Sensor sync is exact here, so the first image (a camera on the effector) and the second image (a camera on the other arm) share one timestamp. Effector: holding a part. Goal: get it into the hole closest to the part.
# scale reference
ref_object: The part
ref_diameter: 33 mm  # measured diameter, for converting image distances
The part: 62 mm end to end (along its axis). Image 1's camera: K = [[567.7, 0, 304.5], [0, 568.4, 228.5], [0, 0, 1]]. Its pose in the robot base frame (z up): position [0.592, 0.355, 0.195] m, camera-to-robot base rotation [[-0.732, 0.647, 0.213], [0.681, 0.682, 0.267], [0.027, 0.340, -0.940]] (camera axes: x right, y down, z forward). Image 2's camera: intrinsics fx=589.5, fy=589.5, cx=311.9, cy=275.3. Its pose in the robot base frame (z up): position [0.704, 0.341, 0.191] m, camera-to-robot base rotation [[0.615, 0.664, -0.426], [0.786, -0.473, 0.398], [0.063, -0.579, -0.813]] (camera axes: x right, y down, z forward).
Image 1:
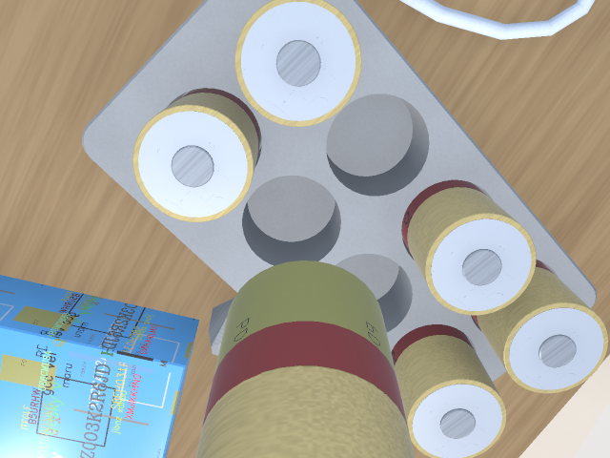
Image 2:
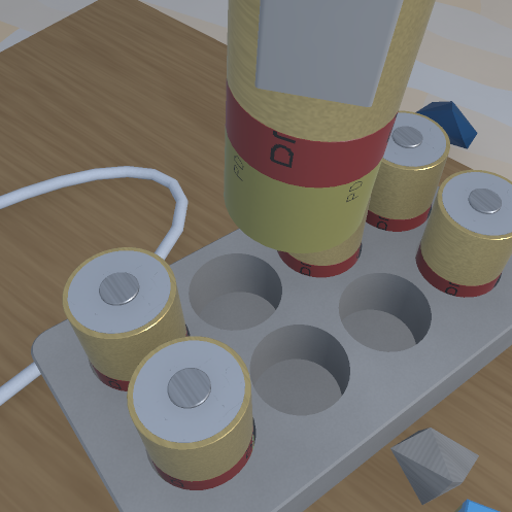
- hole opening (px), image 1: (291, 223)
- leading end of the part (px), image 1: (305, 329)
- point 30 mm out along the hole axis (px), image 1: (292, 256)
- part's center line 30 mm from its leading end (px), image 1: (305, 435)
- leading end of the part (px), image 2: (295, 196)
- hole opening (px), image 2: (300, 367)
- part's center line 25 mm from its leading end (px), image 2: (309, 113)
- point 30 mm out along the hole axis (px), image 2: (304, 322)
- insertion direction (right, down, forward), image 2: [-0.06, 0.58, 0.81]
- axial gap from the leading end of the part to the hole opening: 81.9 mm
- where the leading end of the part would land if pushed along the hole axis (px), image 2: (285, 359)
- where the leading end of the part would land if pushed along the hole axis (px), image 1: (298, 209)
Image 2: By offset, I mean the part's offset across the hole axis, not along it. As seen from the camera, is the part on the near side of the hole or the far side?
far
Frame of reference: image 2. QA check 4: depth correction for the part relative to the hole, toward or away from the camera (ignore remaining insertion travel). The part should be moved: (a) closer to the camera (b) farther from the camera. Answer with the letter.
a
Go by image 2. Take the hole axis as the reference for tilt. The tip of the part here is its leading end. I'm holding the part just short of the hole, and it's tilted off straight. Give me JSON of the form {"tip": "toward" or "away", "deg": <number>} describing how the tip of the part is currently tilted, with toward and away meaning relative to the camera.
{"tip": "away", "deg": 2}
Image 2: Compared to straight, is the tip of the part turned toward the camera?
No
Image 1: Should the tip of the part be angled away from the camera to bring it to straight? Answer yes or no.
yes
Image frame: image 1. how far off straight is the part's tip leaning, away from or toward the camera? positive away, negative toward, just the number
-4°
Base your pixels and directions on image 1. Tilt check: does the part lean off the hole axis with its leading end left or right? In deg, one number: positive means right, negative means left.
2
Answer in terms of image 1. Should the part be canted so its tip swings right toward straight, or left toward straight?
Left
